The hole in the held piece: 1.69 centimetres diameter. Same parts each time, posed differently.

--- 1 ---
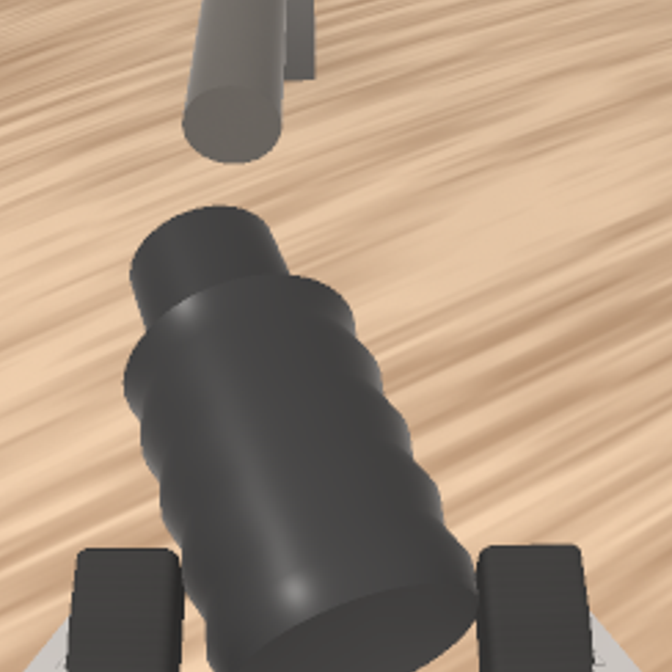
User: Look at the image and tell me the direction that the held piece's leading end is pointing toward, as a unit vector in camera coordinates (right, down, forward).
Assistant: [-0.33, -0.79, 0.52]

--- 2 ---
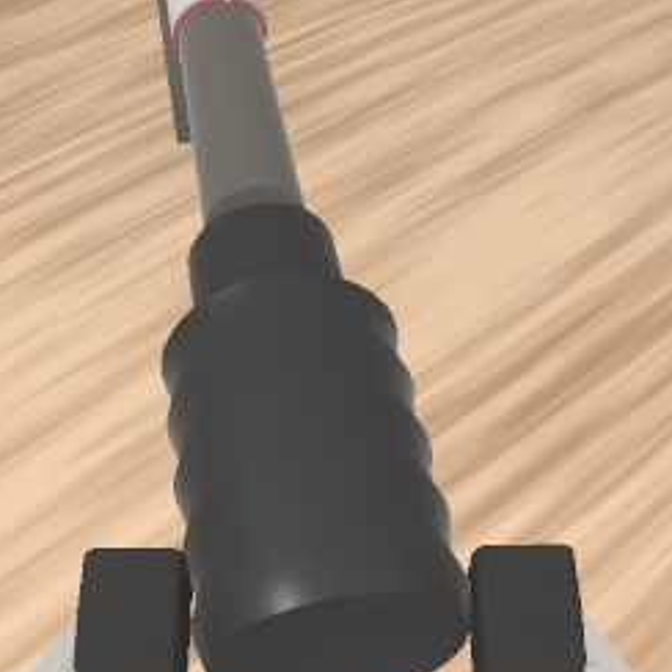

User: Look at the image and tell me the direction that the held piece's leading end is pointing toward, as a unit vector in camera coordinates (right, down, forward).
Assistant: [-0.17, -0.81, 0.56]

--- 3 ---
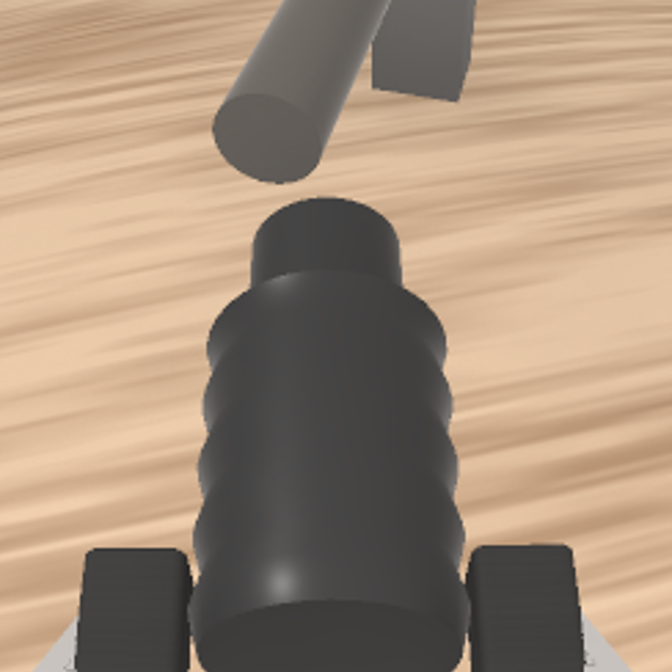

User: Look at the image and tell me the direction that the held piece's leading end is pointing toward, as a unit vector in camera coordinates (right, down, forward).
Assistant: [0.00, -0.83, 0.56]

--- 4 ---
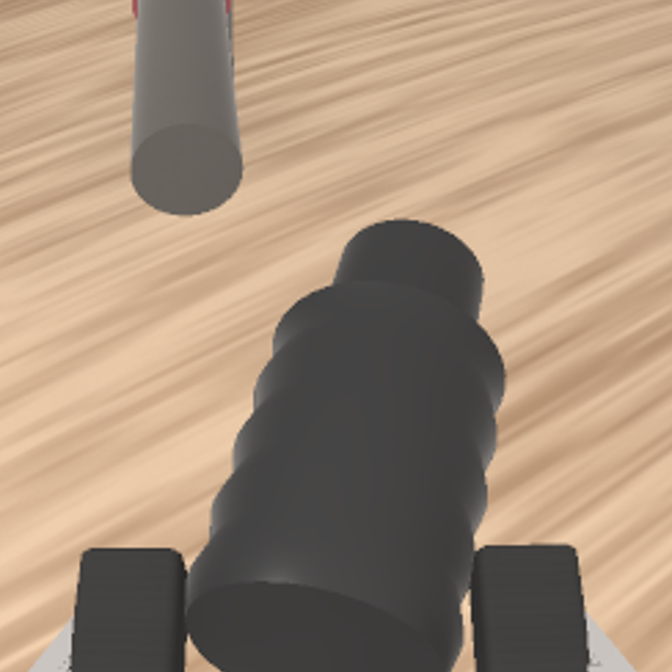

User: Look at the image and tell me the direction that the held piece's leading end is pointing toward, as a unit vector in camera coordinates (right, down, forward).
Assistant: [0.22, -0.77, 0.60]

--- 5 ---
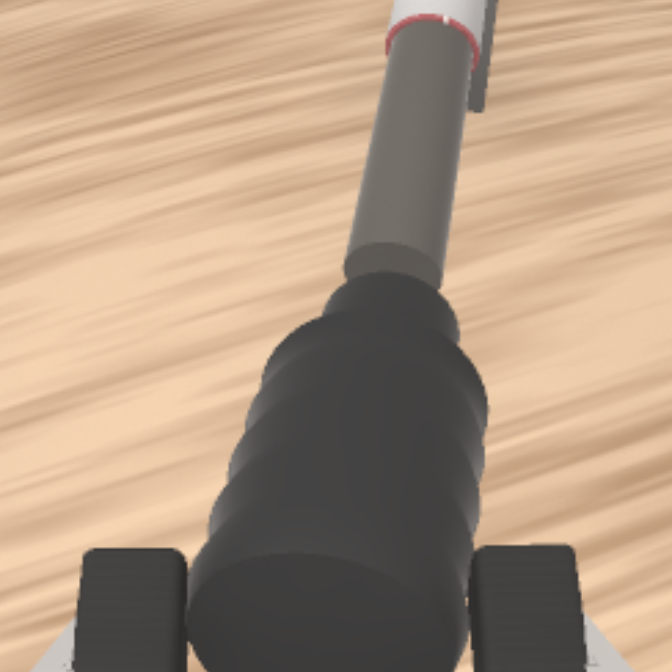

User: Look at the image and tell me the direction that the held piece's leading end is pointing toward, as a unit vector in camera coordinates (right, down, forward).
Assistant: [0.17, -0.64, 0.75]

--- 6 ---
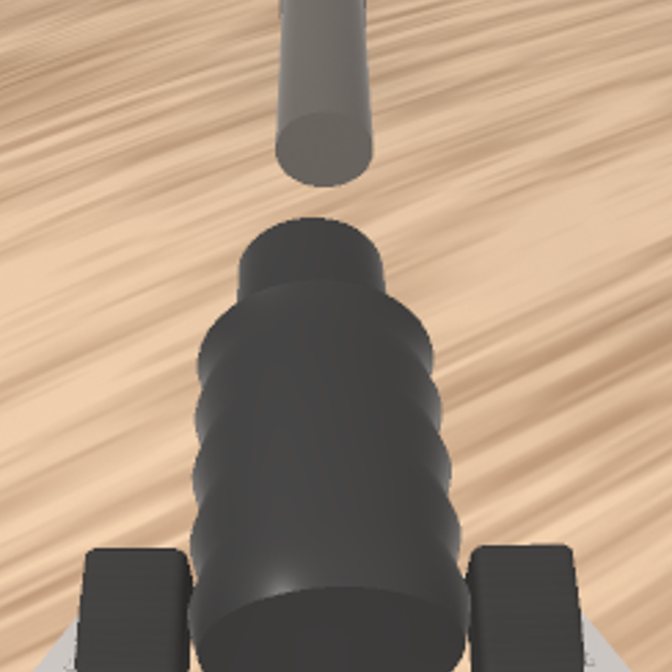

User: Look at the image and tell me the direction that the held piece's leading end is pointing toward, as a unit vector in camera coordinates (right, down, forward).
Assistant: [-0.04, -0.78, 0.63]
